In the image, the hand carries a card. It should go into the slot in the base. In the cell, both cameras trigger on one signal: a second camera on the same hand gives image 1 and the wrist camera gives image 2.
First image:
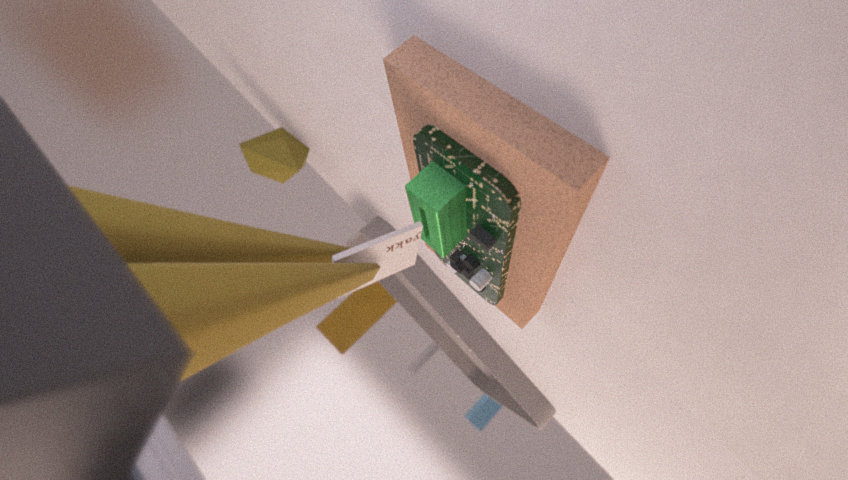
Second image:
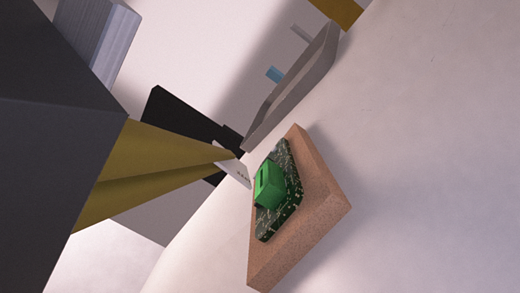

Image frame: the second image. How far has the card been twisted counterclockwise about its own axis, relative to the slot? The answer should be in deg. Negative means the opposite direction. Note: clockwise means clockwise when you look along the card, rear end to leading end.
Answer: 0
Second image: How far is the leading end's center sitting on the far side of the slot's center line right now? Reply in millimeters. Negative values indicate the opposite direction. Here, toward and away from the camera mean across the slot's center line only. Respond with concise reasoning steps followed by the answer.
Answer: The second image: leading end at (248, 177), slot at (261, 177)
The first image: leading end at (417, 243), slot at (425, 225)
Let g be the gap along the axis, d the offset away from the second image's camera, and s the offset downward in the second image
s ≈ 4.8 mm
In the second image it looks 7.4 mm out along the axis: 0.96 g + 0.26 d = 7.4
In the first image it looks 2.9 mm across the axis (down is positive): 0.75 d + 0.67 s = 2.9
Solving: g = 7.8 mm, d = -0.4 mm
Answer: -0.4
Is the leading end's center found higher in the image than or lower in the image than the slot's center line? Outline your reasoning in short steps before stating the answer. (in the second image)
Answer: Leading end at (248, 177), slot at (261, 177)
Gap along the axis ≈ 7.9 mm
Pushed straight in, it lands at (257, 183)
Its miss has a component of 7.1 px toward the bottom of the picture
Scale that way ≈ 1.47 px/mm
Offset = 7.1 / 1.47 = 4.8 mm
Answer: lower
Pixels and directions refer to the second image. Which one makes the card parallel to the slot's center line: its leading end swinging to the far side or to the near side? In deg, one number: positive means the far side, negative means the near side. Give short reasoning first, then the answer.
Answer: If it were straight, the card would be seen about 77° from end-on
It's seen about 57° from end-on
Its rear end leans 77 - 57 = 20° to the near side, so its leading end points to the far side
Answer: -20
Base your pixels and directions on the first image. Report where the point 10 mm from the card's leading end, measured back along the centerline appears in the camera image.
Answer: (393, 254)
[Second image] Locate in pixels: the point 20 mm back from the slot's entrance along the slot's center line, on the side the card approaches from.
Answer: (237, 162)
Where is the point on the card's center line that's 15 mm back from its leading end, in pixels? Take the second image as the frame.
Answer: (233, 165)
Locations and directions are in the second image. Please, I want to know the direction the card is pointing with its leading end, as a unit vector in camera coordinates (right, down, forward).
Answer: [0.63, 0.59, 0.51]
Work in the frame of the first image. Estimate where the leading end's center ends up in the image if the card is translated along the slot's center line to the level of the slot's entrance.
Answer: (432, 229)
